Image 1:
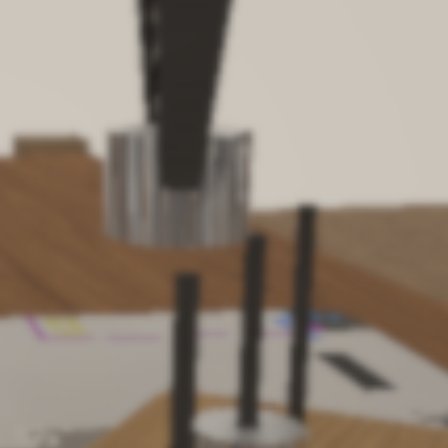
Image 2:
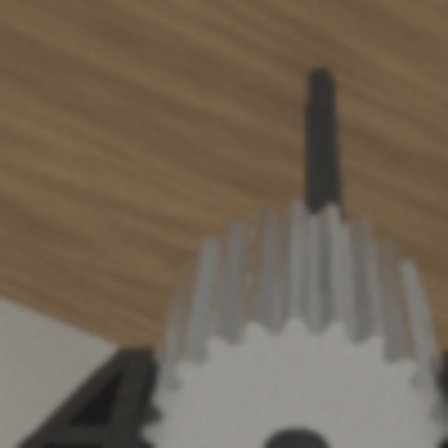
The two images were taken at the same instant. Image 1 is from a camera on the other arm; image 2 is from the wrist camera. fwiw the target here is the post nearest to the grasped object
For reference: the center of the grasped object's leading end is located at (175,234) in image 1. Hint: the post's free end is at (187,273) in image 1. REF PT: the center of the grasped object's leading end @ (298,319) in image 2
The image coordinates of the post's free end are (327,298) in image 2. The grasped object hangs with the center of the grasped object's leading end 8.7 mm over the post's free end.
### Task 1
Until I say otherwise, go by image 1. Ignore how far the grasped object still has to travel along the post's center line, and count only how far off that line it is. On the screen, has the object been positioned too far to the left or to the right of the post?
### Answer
It has been positioned too far to the left.

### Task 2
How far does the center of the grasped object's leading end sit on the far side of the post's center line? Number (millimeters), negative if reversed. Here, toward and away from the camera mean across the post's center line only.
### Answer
-3.7

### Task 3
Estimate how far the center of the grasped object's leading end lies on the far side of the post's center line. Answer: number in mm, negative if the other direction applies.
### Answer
-3.7
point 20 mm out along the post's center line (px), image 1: (191,176)
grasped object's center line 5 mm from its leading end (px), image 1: (176,209)
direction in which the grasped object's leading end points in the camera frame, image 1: [0.00, 0.98, 0.21]
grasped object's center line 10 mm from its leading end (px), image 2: (297,378)
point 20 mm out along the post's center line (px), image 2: (331,414)
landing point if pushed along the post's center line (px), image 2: (299,274)
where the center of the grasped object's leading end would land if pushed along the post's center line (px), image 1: (173,277)
